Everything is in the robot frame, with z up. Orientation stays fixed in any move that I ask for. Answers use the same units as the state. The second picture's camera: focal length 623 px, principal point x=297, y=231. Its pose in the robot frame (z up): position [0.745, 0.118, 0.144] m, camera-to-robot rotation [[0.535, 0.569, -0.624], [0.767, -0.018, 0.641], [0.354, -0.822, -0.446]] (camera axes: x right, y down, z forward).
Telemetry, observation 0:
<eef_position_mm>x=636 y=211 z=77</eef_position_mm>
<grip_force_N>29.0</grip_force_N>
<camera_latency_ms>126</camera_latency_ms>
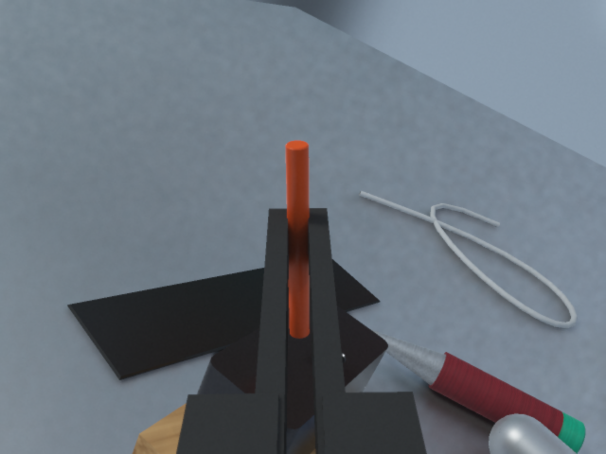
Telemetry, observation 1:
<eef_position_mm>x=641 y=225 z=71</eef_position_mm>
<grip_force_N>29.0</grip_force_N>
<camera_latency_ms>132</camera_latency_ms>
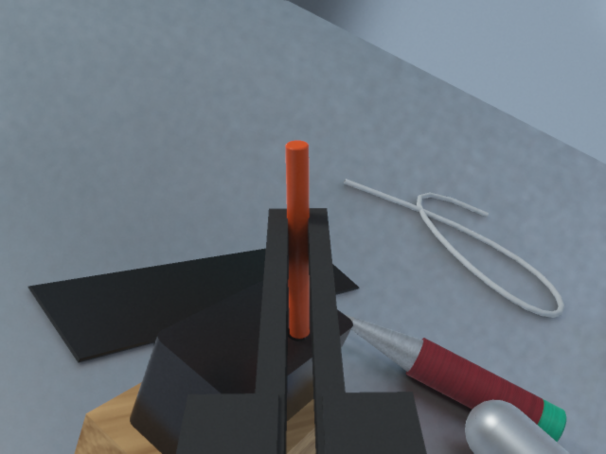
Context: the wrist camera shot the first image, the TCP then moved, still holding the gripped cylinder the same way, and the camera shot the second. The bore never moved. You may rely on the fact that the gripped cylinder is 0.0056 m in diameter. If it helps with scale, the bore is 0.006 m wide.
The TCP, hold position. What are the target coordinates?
x=641 y=225 z=71
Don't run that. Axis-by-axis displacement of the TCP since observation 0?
x=5 y=14 z=-6
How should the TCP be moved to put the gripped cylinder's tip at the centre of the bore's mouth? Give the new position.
x=640 y=225 z=70
